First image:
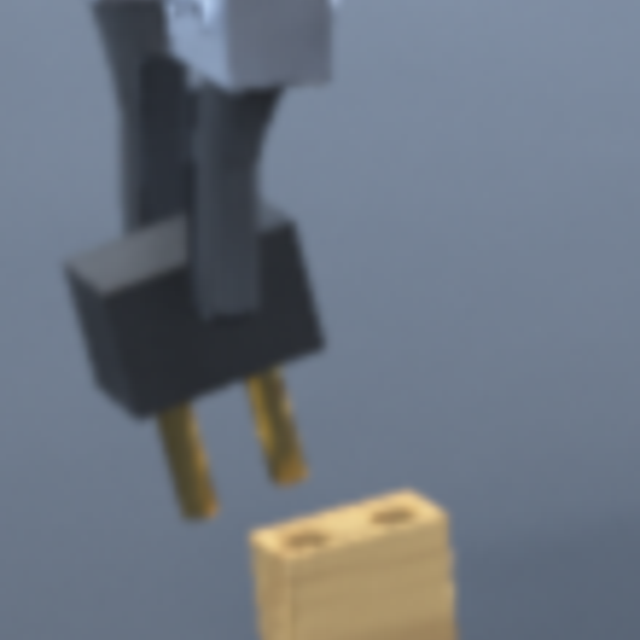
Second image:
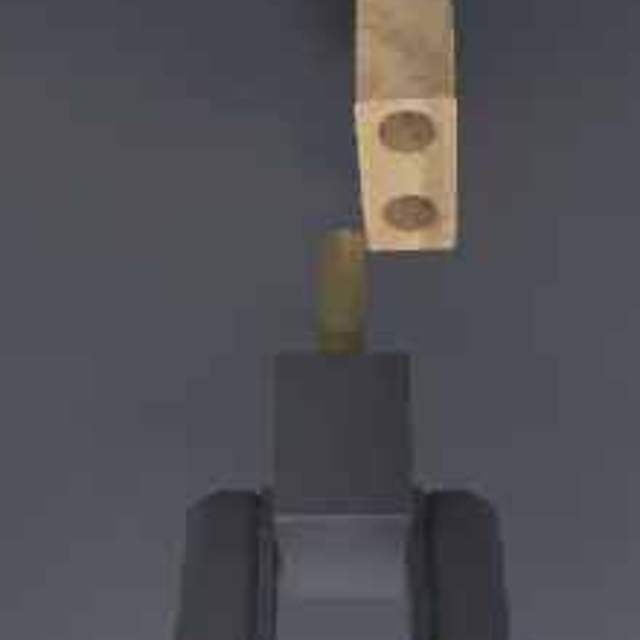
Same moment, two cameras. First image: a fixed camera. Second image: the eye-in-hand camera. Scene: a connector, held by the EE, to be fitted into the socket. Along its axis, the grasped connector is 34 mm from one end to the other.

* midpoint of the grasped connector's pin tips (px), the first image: (244, 494)
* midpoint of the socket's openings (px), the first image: (348, 525)
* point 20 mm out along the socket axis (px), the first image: (334, 369)
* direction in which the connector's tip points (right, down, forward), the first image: [0.17, 0.82, 0.54]
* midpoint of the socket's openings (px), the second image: (408, 179)
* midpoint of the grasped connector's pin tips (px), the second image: (341, 270)
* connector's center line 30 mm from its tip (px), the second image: (342, 523)
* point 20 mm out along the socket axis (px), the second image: (411, 327)
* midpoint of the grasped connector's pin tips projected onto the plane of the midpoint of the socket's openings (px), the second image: (342, 244)
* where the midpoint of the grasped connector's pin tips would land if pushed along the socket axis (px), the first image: (247, 525)
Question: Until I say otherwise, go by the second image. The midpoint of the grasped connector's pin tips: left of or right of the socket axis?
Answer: left
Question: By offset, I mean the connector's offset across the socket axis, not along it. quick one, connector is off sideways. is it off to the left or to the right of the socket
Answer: to the left
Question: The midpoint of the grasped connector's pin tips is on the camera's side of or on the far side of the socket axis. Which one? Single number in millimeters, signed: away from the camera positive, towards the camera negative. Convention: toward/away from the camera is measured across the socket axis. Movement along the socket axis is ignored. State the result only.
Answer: +10.1
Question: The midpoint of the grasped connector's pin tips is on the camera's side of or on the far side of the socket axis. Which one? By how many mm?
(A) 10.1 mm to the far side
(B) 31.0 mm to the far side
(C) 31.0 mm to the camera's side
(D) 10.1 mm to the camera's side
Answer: A
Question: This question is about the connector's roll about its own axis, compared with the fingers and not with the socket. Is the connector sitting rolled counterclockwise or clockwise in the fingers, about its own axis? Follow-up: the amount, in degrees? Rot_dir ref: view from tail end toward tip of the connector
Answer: 0°
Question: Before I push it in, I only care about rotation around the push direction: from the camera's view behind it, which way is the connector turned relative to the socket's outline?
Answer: Clockwise
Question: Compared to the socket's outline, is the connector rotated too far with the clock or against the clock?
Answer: with
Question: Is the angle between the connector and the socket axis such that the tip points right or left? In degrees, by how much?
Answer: left, 1°
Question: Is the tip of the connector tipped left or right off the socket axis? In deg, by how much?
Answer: left, 1°
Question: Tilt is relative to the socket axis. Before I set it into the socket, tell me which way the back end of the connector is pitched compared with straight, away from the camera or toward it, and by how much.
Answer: Away from the camera by 9°
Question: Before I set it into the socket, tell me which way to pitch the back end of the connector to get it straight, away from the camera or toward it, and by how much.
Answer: Toward the camera by 9°
